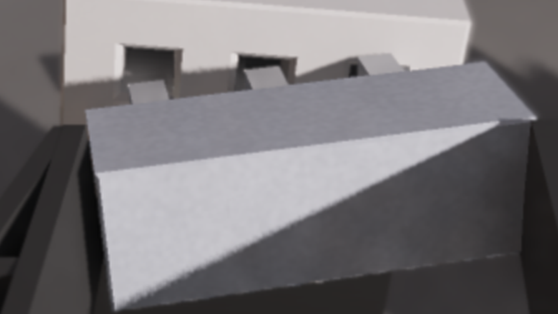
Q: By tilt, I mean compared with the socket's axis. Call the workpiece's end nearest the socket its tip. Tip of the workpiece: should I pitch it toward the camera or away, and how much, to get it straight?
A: Toward, 8°
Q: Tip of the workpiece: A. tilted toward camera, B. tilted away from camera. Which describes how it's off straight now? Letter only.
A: B
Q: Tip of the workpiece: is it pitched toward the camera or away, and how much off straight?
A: Away, 8°
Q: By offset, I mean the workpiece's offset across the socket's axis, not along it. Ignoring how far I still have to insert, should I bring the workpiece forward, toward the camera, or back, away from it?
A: I should bring it back.
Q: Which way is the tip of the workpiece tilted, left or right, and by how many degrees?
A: Left, 9 degrees
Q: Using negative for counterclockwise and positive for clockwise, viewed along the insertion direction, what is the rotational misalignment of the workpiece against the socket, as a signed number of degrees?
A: -8°
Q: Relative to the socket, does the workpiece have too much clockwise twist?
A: No.
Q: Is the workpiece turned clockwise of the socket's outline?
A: No.
